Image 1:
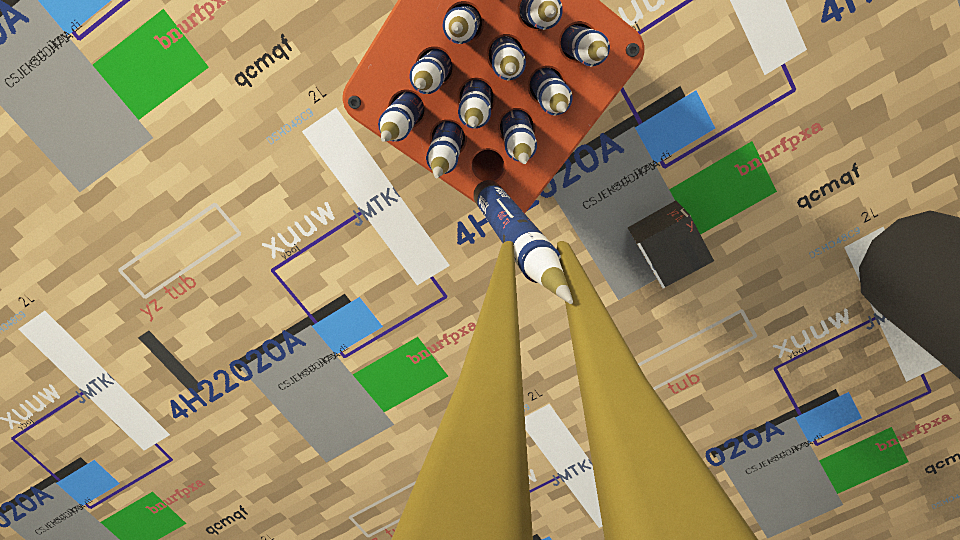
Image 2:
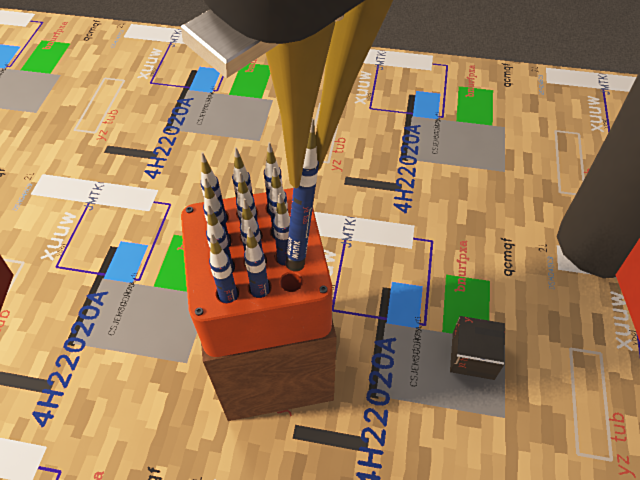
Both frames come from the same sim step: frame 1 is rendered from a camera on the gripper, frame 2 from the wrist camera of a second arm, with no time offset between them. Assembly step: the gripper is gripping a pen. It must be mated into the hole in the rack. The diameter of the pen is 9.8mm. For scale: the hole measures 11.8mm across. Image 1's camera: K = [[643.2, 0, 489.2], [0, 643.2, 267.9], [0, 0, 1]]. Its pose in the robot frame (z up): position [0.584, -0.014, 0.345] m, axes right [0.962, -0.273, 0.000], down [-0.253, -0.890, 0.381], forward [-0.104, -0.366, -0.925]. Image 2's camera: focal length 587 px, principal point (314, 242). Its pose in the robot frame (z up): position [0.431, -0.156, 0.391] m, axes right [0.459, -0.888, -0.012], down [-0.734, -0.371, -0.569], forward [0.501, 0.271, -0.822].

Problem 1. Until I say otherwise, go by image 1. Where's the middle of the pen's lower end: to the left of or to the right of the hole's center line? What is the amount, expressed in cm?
0.02 cm left

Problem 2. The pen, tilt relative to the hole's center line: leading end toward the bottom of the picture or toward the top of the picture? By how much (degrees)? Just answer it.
1 degree down

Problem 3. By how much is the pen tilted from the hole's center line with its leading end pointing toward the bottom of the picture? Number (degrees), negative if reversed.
1

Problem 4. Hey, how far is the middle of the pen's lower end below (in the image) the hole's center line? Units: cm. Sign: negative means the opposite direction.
0.42

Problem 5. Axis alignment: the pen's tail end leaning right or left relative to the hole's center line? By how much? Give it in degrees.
11 degrees right

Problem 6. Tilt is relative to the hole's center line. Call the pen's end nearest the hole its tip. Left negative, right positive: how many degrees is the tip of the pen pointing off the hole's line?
-11°
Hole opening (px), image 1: (488, 166)
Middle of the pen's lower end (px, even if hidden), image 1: (487, 193)
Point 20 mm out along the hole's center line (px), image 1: (487, 180)
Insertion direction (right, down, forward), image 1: [0.00, -0.38, 0.92]
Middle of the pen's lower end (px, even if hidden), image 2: (294, 265)
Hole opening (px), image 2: (291, 281)
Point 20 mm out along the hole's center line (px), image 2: (289, 261)
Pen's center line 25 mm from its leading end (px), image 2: (299, 231)
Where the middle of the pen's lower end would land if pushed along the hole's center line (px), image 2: (296, 286)
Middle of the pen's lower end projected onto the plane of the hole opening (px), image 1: (487, 177)

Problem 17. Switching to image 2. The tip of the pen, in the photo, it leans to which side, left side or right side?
left
